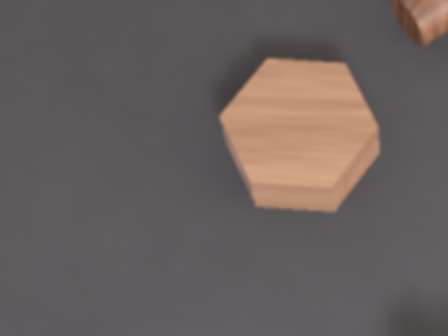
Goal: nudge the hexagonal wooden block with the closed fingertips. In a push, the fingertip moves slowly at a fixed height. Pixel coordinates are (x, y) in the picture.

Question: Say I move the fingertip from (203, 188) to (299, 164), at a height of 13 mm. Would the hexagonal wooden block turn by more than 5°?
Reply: Yes
